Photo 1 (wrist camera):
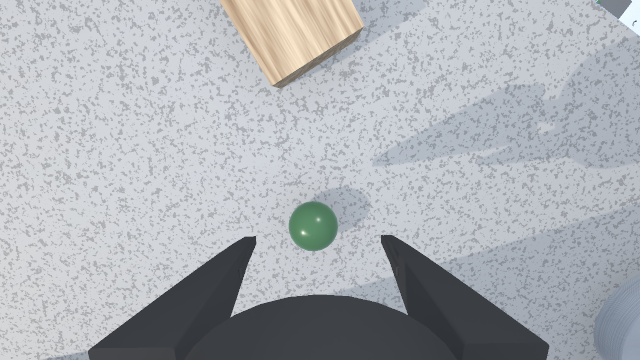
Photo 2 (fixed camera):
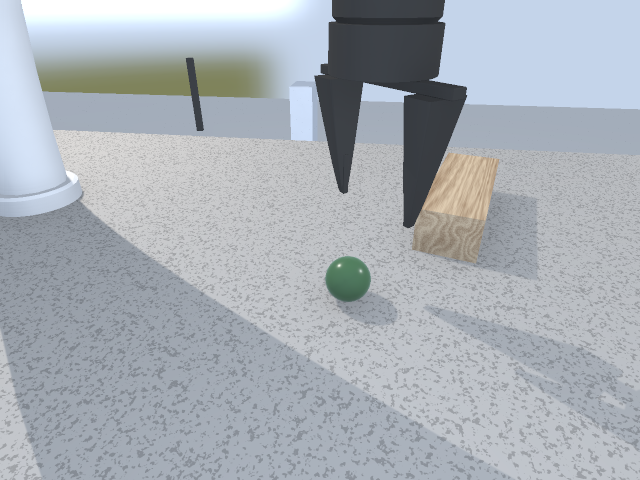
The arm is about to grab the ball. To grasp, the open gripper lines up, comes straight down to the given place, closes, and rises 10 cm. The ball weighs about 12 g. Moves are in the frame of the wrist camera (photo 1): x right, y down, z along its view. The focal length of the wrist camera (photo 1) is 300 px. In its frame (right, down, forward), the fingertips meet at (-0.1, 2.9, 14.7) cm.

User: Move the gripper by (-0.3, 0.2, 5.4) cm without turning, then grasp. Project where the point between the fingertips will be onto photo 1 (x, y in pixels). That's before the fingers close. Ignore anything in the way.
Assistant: (314, 226)

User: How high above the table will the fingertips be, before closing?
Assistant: 1.9 cm

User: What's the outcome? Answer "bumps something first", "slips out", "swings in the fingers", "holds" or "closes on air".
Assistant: holds

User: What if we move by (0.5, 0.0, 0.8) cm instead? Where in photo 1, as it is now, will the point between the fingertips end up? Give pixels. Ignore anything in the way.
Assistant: (328, 236)

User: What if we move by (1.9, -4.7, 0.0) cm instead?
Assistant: (357, 142)

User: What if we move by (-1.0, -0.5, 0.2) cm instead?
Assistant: (297, 229)

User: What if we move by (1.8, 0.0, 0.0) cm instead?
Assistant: (355, 239)

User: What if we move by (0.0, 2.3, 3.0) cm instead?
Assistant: (318, 268)

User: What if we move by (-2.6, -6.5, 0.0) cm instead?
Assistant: (264, 105)

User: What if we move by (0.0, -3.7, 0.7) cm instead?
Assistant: (318, 163)

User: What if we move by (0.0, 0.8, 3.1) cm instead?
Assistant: (318, 242)
